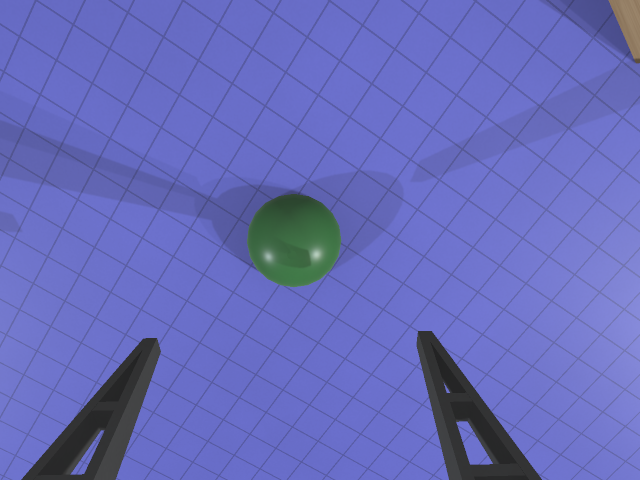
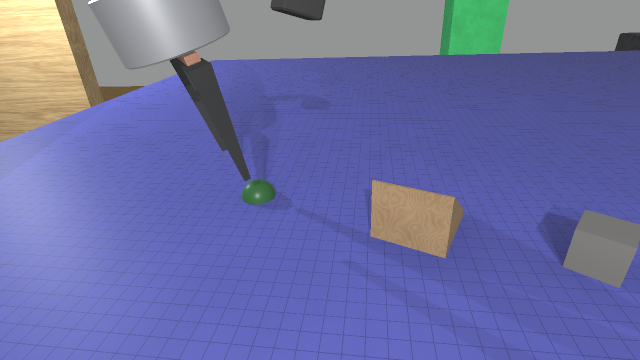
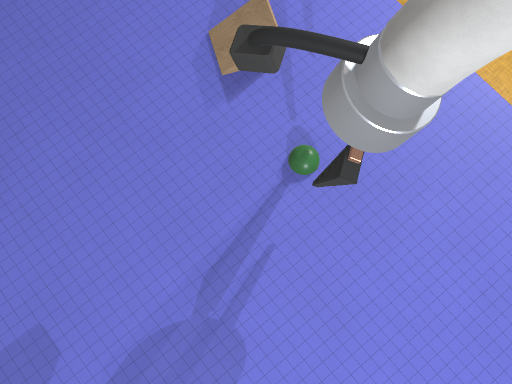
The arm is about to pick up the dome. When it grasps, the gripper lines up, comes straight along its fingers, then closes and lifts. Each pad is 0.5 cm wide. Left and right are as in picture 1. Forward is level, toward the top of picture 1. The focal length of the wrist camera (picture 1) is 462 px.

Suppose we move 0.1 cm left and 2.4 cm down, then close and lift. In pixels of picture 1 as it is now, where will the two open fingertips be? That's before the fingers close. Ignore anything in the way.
(179, 308) and (397, 303)

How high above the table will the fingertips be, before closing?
1.4 cm

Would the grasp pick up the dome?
No

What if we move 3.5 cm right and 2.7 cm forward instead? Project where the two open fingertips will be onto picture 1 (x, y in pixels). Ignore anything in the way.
(285, 251) and (559, 243)

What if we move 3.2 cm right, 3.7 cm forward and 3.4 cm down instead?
(281, 188) and (502, 182)
